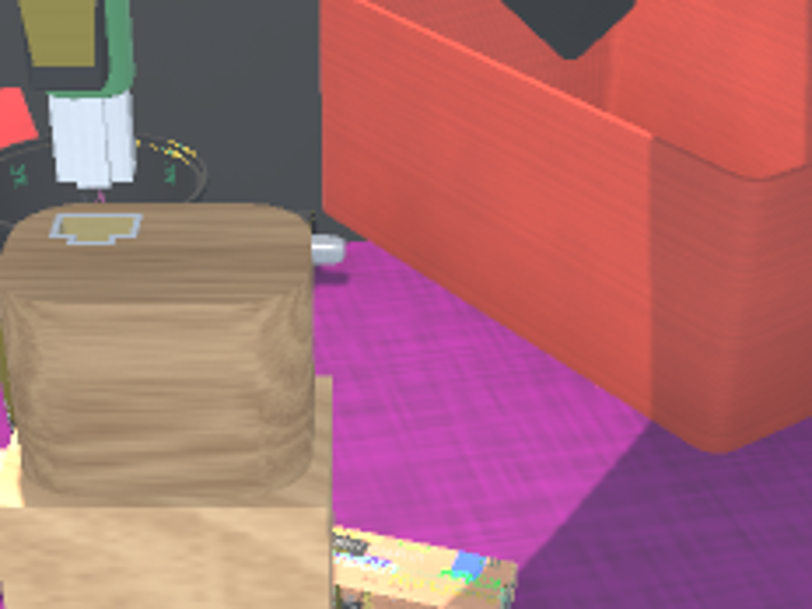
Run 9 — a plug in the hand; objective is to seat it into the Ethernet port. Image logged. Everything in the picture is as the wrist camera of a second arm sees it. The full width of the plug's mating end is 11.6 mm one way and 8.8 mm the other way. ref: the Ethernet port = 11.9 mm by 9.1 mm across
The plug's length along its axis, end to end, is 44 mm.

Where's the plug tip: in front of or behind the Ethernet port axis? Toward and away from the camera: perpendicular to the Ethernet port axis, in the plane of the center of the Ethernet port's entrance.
In front
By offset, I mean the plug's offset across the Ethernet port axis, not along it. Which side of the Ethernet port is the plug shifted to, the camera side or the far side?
The camera side, 5.4 mm.
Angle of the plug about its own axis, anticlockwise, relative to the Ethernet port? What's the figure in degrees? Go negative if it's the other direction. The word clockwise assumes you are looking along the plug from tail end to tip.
2
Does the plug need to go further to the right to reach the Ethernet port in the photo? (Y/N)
N
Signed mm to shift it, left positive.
1.0 mm
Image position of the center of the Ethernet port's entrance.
[96, 226]
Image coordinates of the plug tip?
[97, 174]
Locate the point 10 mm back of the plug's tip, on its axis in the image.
[91, 113]
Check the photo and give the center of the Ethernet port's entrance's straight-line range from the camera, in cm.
27.8 cm
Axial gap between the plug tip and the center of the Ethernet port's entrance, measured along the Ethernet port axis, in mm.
11.4 mm
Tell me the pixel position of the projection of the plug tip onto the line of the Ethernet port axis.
[89, 161]
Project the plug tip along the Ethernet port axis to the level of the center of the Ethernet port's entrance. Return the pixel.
[103, 239]
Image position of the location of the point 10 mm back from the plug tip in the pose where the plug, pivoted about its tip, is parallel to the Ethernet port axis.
[91, 114]
